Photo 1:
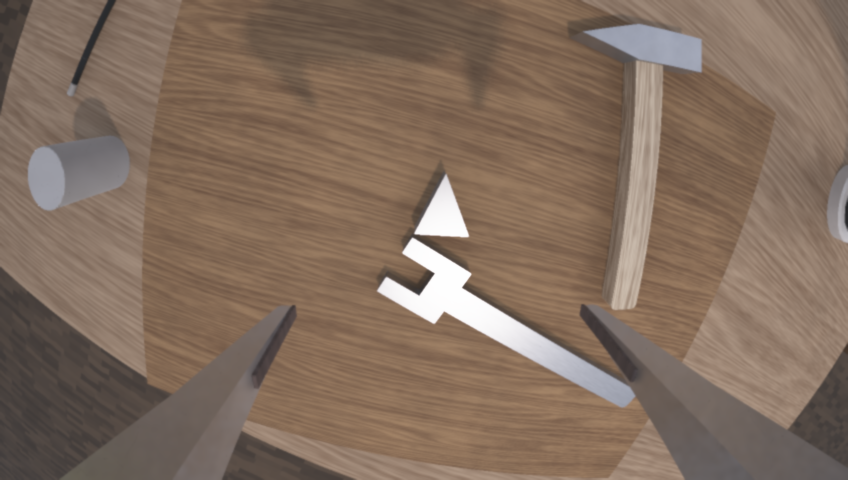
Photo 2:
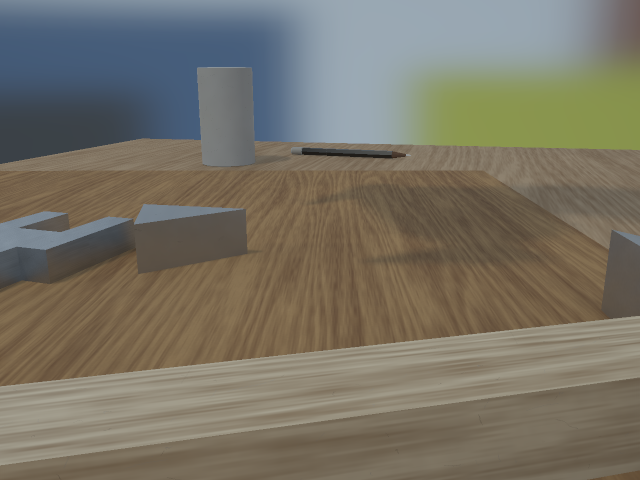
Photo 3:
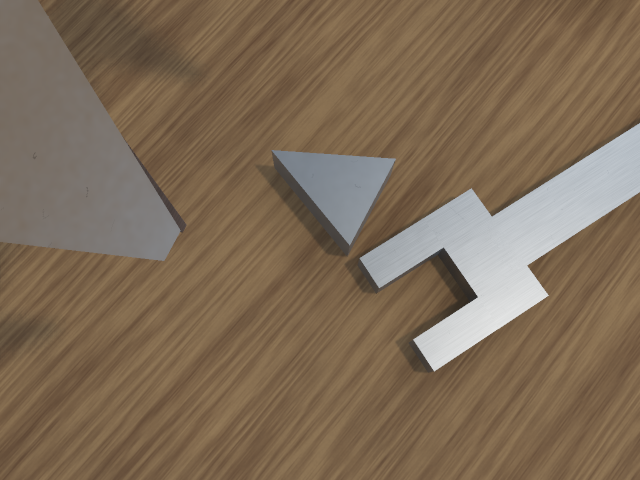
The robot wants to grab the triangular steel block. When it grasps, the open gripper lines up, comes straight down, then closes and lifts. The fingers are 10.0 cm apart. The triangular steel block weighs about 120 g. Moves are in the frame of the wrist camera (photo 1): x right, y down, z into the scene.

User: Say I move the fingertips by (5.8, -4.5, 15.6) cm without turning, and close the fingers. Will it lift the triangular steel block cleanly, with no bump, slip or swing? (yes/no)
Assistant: no
